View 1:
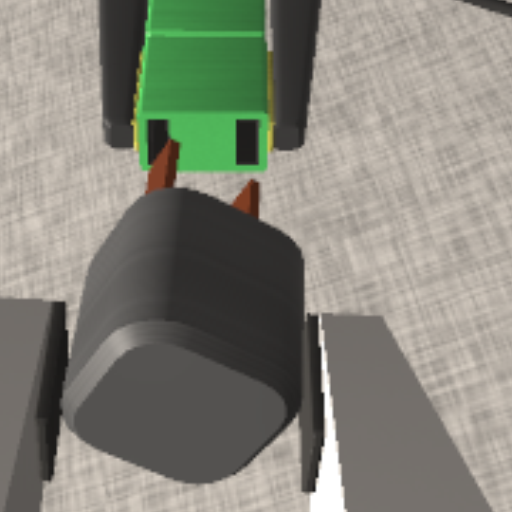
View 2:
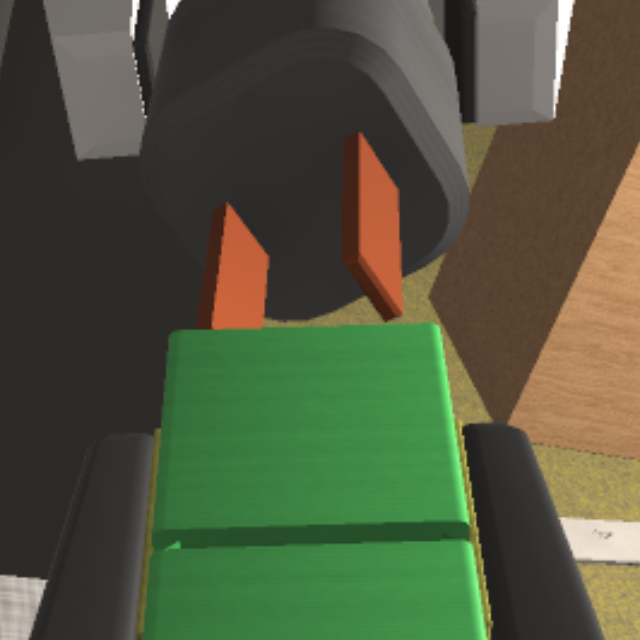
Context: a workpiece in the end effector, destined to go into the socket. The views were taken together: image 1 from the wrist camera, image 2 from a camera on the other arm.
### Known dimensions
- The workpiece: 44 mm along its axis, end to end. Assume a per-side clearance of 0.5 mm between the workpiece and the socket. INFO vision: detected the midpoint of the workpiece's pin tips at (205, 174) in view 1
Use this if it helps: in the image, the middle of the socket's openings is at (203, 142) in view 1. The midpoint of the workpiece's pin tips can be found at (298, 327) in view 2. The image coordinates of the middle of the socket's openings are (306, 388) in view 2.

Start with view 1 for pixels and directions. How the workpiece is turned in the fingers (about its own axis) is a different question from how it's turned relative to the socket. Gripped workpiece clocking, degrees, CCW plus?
-27°

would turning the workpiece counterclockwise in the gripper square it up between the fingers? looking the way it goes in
yes
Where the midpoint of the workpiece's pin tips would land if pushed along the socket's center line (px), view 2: (299, 388)
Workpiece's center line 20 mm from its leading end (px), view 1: (194, 272)
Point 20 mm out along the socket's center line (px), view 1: (199, 235)
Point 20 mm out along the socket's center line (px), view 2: (301, 233)

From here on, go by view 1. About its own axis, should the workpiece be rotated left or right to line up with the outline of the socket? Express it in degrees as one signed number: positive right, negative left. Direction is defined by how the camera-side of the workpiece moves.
-31

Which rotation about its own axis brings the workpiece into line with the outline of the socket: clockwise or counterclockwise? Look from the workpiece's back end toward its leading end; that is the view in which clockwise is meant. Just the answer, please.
Counterclockwise

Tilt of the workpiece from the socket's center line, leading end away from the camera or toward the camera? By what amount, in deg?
0°

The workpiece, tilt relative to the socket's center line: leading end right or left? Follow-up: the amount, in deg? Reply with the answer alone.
Right, 3°

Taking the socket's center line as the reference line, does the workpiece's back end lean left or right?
Left
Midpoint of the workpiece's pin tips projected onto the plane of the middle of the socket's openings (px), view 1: (206, 142)
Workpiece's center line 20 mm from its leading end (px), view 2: (305, 187)
